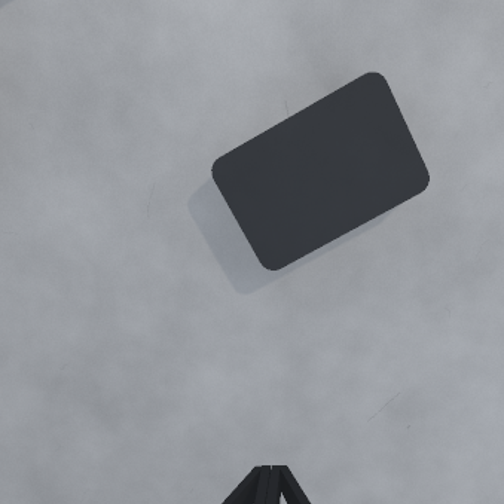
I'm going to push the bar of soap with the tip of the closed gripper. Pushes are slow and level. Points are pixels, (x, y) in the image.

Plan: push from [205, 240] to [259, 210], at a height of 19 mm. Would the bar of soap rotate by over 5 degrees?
No
